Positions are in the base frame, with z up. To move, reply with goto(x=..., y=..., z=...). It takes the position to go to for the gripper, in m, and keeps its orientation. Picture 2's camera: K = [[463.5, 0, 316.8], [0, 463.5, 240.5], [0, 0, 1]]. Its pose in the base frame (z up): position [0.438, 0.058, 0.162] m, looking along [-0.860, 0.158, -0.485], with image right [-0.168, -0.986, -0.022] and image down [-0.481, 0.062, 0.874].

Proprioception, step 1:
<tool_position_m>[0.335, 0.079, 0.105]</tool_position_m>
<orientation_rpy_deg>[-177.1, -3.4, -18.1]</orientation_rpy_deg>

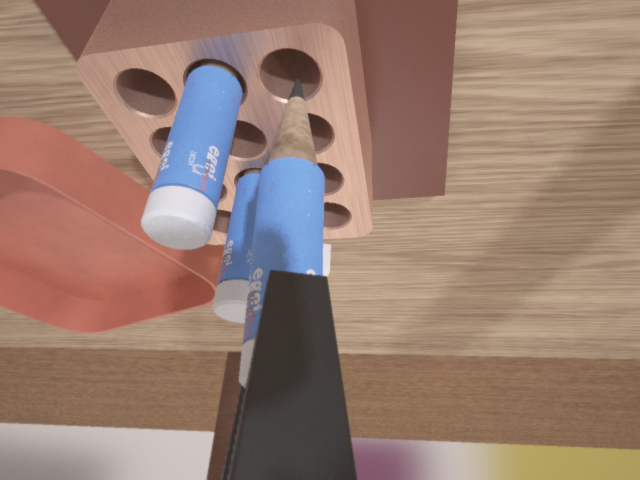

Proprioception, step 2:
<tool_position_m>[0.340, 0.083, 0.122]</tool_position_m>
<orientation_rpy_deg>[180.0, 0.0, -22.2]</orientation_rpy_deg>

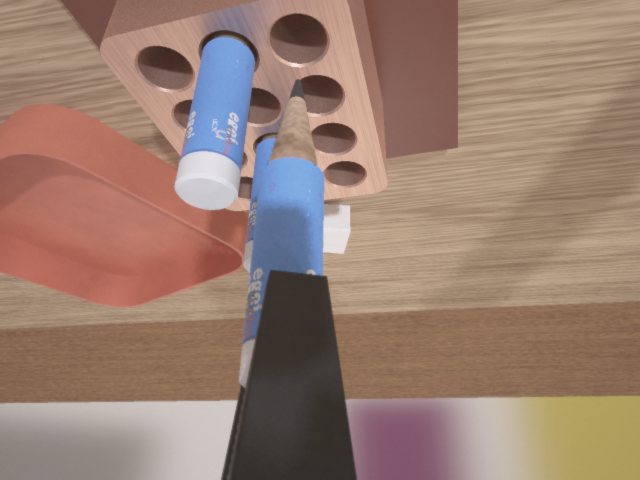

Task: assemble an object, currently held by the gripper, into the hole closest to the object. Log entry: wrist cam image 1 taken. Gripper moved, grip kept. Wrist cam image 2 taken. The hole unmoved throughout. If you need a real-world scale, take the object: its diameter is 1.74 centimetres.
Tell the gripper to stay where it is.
goto(x=0.340, y=0.083, z=0.122)
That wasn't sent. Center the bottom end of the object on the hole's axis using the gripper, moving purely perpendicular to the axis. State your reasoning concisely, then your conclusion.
Now at [0.340, 0.083, 0.122]
Move by [0.001, 0.001, 0.000]
x: 0.340 + 0.001 = 0.341
y: 0.083 + 0.001 = 0.084
z: 0.122 + 0.000 = 0.122
So: goto(x=0.341, y=0.084, z=0.122)
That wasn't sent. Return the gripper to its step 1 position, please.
goto(x=0.335, y=0.079, z=0.105)
